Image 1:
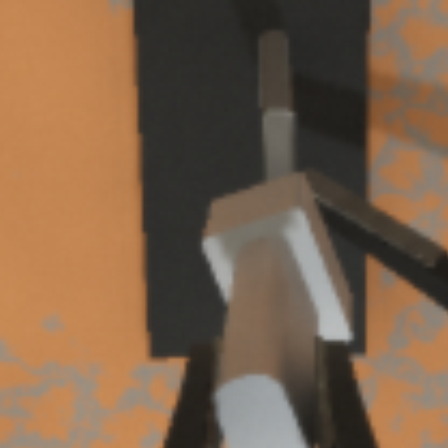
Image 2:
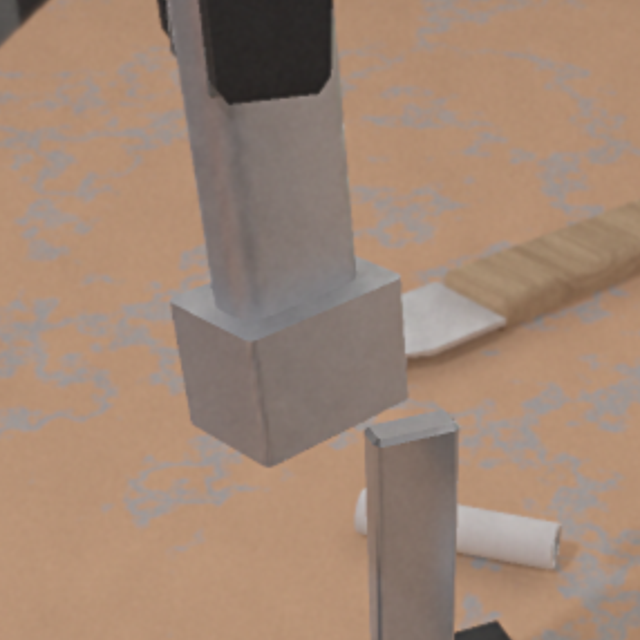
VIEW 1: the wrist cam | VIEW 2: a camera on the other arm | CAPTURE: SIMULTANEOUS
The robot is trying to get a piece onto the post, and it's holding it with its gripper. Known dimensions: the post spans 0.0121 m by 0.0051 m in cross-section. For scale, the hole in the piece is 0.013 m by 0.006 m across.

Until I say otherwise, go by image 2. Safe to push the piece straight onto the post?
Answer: Not yet. Swing the piece's tail end 2.8 deg right, pivoting on its leading end. Twist it 19.9 deg clockwise, as seen from its tail end. Move the piece 13.8 mm right and 5.4 mm away from the camera. Then slide it straight on.
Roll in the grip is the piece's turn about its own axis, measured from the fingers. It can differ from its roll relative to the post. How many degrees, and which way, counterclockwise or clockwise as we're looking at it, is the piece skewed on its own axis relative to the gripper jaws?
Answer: 19.9 degrees counterclockwise
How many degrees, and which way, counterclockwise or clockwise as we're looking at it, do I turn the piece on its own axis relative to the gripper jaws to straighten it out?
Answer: 19.9 degrees clockwise
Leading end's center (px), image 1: (281, 249)
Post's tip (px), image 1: (278, 148)
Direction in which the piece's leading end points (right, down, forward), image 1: [0.06, -0.36, 0.93]
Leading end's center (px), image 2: (301, 411)
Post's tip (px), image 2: (412, 424)
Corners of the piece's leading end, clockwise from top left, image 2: (187, 423), (330, 358), (412, 398), (268, 471)
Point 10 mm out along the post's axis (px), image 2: (411, 355)
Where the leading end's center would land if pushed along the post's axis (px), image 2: (303, 449)
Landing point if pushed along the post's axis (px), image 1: (280, 237)
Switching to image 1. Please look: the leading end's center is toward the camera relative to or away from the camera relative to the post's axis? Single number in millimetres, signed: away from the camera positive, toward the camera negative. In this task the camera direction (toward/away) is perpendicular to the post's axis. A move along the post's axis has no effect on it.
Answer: 14.8
